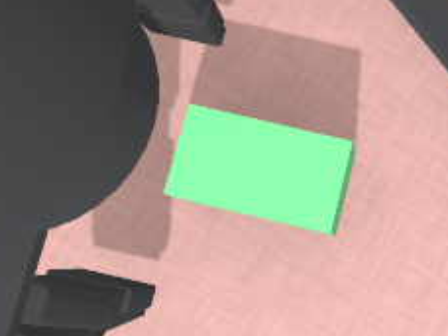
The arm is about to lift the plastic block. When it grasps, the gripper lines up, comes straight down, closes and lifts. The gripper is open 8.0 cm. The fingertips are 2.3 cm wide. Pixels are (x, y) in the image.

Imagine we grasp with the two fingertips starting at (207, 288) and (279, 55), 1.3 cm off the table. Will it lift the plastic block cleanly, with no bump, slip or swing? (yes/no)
yes
